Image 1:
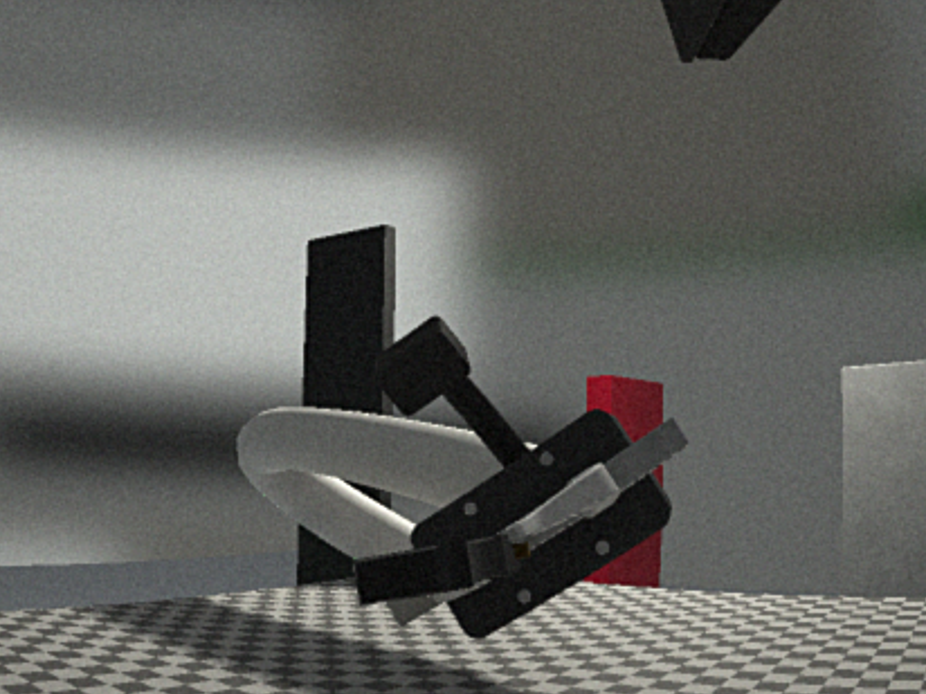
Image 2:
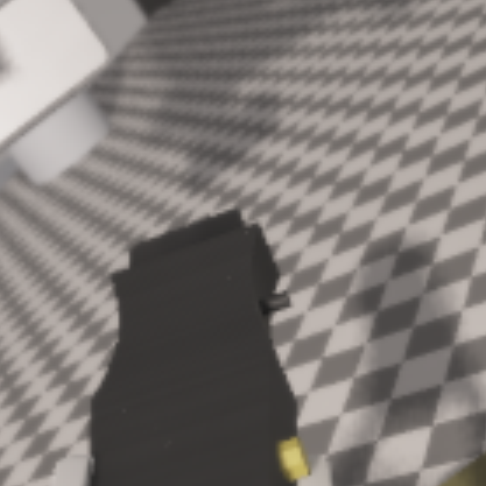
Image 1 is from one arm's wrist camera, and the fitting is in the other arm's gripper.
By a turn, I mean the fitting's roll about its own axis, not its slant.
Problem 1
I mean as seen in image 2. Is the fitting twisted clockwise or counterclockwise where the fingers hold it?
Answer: counterclockwise
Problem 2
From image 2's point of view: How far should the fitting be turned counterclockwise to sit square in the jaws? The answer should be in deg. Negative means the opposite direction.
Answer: -20
